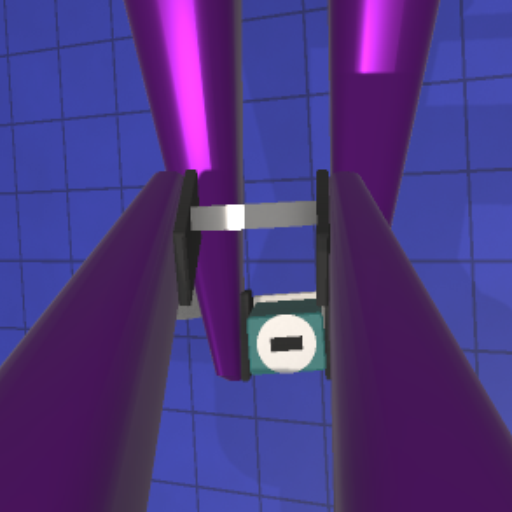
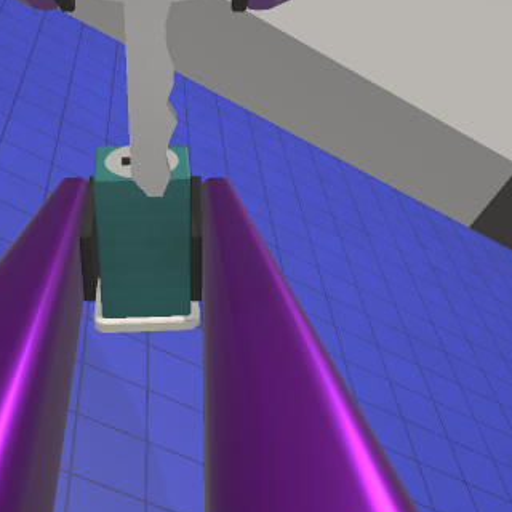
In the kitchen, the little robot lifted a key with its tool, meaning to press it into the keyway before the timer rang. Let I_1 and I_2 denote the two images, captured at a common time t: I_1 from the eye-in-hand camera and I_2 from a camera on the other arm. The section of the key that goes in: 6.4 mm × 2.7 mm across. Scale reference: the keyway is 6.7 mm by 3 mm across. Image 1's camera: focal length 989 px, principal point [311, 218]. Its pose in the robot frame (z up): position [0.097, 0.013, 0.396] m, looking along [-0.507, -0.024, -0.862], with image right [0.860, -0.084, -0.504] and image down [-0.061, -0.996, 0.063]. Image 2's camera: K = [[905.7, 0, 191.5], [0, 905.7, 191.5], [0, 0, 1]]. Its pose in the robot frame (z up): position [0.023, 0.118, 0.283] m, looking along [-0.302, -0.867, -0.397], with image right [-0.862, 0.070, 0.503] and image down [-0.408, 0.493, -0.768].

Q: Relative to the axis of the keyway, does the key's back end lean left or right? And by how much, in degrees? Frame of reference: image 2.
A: 0°
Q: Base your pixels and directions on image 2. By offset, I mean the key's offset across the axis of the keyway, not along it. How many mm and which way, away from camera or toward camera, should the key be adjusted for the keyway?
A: 28.0 mm away from the camera.
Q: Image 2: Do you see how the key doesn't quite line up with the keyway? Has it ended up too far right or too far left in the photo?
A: It's ended up too far right.
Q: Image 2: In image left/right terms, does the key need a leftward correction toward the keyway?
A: Yes
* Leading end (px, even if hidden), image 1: [265, 211]
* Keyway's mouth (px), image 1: [286, 343]
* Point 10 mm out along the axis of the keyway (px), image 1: [285, 351]
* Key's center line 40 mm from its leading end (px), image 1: [253, 215]
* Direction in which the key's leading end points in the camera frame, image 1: [0.00, -0.02, 1.00]
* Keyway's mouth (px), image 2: [141, 160]
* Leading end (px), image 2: [155, 191]
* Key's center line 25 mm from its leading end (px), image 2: [150, 14]
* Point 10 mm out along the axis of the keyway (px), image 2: [139, 106]
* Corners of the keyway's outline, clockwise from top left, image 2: [121, 157], [161, 156], [161, 164], [121, 165]
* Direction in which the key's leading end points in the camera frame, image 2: [0.00, 0.87, 0.49]
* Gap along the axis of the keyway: 9.9 mm
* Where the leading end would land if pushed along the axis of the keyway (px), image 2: [157, 252]
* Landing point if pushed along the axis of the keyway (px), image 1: [267, 210]
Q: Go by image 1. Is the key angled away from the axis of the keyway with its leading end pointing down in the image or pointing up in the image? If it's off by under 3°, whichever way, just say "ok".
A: ok
